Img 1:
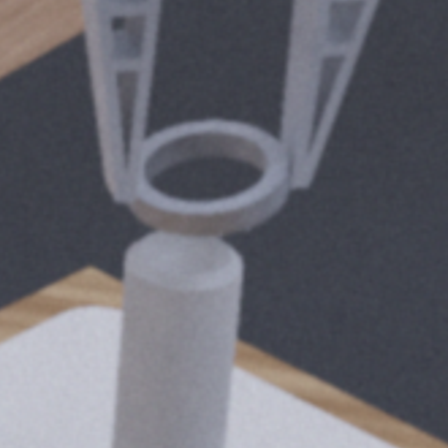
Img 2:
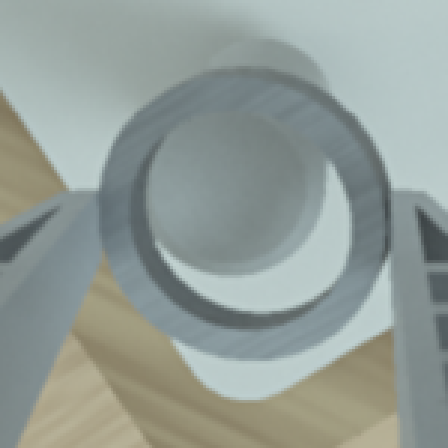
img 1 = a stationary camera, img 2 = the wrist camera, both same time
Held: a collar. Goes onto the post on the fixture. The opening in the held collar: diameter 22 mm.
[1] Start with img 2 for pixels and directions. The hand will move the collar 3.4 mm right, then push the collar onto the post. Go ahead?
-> Not yet. That move goes the wrong way. Swing the collar's back end 10.0° right and 3.9° up in the image, pivoting on its leading end. Shift the collar 3.4 mm left. Then slide it straight on.
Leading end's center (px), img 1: (207, 190)
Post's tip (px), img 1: (184, 251)
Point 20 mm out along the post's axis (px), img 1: (193, 152)
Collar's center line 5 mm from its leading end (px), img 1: (205, 167)
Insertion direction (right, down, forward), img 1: [-0.04, 0.89, 0.46]
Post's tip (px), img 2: (228, 187)
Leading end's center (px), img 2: (252, 208)
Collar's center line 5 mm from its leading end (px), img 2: (239, 222)
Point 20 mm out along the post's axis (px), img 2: (210, 229)
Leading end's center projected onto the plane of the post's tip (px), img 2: (260, 184)
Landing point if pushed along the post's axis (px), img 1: (202, 249)
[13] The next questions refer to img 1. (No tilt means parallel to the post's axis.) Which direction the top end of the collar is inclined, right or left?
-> It is inclined to the left.
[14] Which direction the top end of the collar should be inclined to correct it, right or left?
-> It should be inclined to the right.
